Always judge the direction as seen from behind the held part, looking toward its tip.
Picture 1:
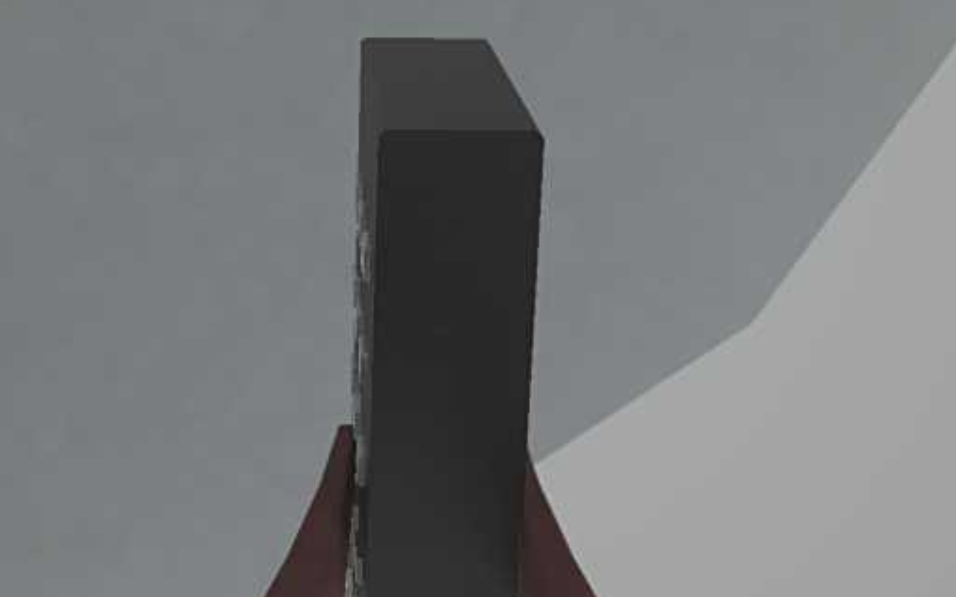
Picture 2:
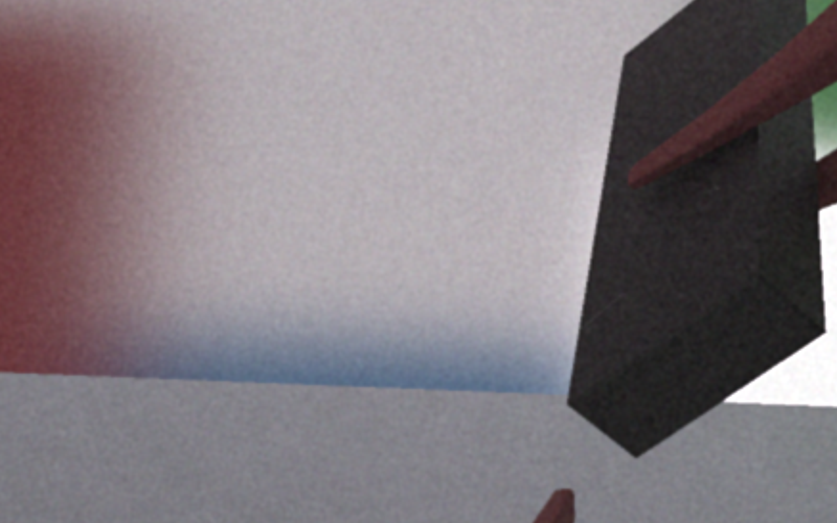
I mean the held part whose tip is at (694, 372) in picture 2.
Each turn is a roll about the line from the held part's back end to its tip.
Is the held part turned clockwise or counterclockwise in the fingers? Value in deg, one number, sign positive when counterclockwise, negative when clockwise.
-5
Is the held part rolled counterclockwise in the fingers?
No
